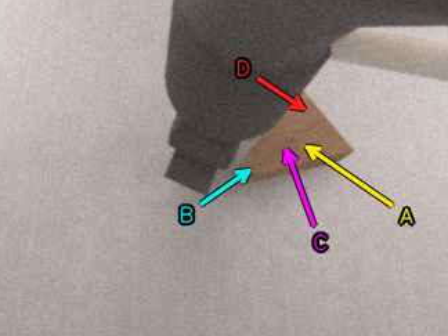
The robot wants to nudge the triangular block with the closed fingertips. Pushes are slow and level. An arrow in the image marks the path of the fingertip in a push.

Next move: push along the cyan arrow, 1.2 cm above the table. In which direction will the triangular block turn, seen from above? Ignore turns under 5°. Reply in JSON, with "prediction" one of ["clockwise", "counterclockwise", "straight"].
{"prediction": "straight"}
